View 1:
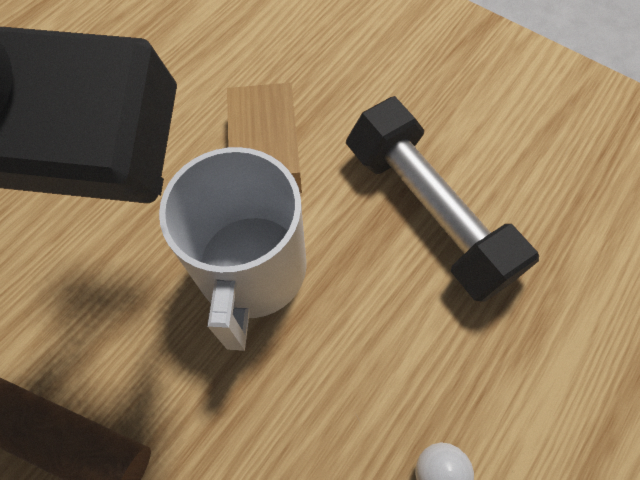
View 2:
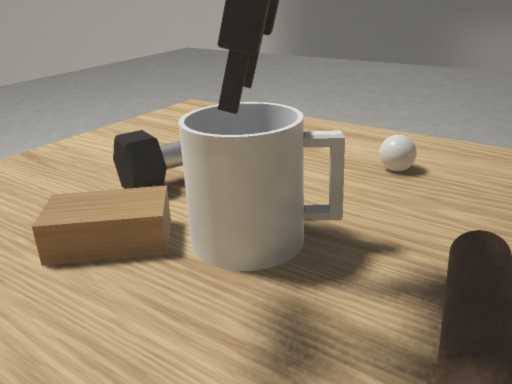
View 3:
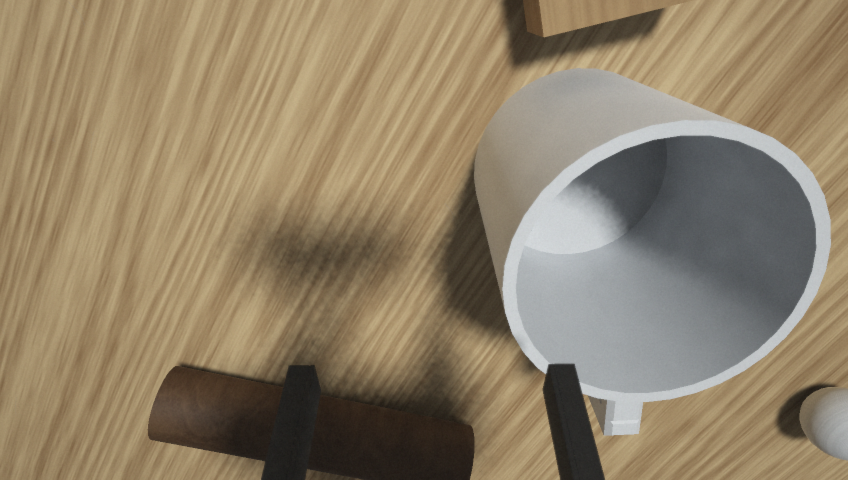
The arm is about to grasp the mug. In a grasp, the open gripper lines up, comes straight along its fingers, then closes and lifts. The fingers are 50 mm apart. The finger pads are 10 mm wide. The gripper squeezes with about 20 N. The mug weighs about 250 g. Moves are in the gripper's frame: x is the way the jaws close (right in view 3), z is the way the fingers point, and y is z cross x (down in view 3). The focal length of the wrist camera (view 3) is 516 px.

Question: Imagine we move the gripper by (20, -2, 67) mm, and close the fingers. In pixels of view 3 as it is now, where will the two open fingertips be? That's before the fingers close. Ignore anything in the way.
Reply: (414, 195) and (572, 193)

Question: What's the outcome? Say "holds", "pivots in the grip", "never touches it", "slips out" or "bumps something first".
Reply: holds

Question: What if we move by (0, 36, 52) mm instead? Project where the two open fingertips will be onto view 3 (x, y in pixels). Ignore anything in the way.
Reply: (358, 311) and (503, 310)

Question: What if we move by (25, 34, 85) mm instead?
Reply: (431, 242) and (560, 241)

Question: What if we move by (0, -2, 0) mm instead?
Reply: (317, 372) and (546, 371)

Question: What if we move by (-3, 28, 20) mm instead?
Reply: (334, 376) and (509, 375)
